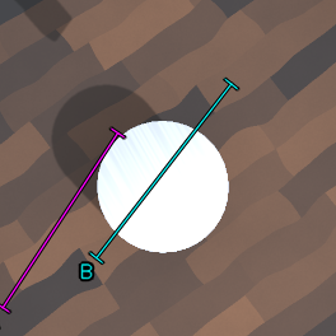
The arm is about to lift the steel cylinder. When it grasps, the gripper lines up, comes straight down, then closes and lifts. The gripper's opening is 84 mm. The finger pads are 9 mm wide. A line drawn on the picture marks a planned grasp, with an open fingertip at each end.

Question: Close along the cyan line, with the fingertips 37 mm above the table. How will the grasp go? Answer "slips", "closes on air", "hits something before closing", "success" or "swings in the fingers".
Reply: success
